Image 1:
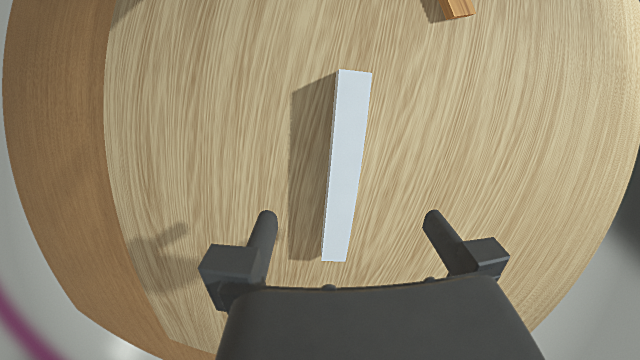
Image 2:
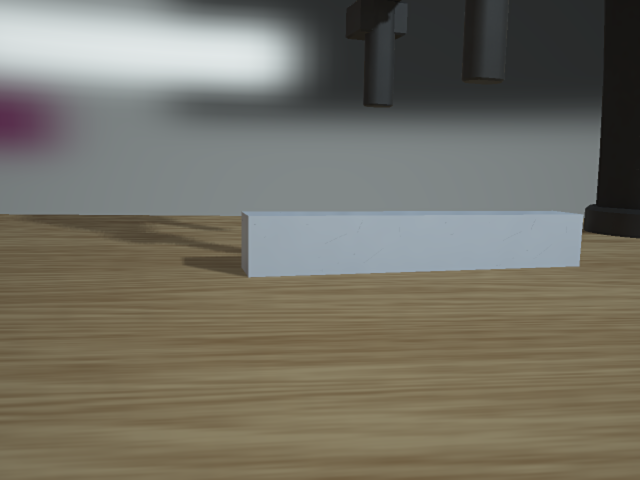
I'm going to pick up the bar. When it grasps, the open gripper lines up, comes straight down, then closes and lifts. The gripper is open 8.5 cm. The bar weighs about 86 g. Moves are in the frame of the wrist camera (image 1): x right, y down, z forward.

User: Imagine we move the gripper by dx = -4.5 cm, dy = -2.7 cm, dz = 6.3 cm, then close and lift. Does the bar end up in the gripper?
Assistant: No

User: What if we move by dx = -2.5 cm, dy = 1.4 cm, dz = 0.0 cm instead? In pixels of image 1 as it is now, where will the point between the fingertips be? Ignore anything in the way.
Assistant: [309, 247]

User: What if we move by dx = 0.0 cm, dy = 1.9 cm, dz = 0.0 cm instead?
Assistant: [353, 254]

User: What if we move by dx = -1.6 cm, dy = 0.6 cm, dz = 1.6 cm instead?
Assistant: [324, 227]

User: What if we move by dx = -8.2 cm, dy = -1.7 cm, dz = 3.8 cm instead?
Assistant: [235, 189]
